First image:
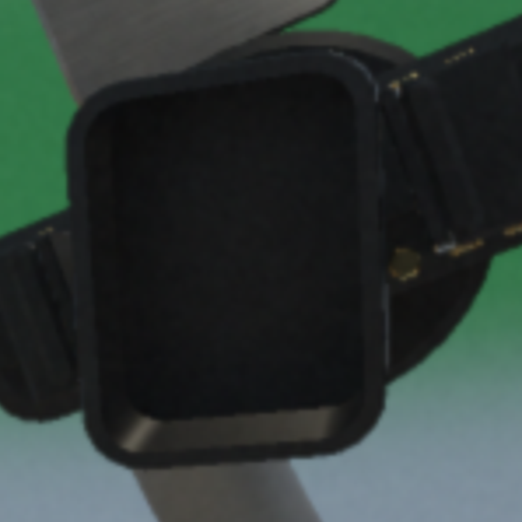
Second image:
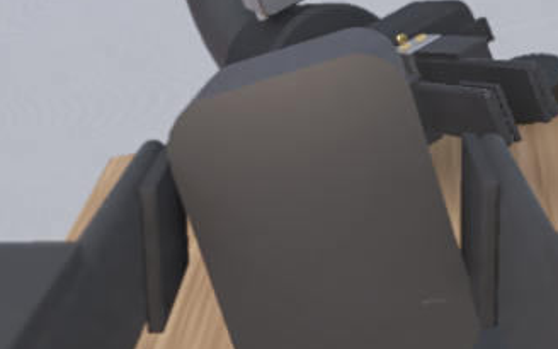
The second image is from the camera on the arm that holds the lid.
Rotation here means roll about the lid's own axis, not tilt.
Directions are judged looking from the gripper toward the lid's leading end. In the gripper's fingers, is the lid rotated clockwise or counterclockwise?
Counterclockwise

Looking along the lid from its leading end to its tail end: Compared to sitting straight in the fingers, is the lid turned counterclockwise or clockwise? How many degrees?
Clockwise, 16 degrees
